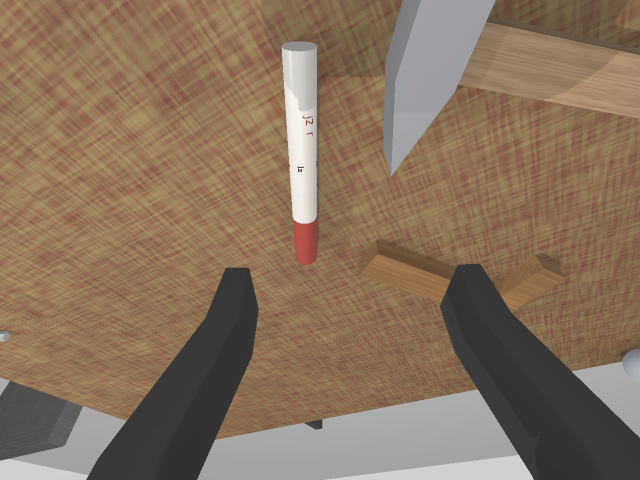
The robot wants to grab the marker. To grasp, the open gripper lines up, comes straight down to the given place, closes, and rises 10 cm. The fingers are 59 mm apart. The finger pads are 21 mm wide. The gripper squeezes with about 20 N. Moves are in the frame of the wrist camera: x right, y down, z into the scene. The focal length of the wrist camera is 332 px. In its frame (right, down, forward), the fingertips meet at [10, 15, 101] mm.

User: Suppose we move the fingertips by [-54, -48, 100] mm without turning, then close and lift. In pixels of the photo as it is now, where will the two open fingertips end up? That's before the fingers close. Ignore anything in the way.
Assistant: [198, 186] and [295, 185]

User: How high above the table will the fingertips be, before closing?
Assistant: 9 mm

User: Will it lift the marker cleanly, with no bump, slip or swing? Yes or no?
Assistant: No

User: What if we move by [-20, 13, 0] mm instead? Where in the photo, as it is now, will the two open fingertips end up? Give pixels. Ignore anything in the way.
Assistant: [189, 333] and [383, 329]

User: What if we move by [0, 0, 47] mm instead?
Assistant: [275, 274] and [407, 272]

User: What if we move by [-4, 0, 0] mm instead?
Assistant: [241, 290] and [434, 287]

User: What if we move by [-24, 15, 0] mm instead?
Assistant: [175, 341] and [369, 337]

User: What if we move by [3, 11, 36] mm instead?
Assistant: [278, 304] and [421, 302]

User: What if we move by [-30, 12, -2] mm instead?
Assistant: [152, 331] and [350, 328]

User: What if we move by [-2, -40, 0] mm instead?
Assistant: [247, 160] and [441, 157]

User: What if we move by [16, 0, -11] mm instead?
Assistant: [305, 296] and [521, 293]
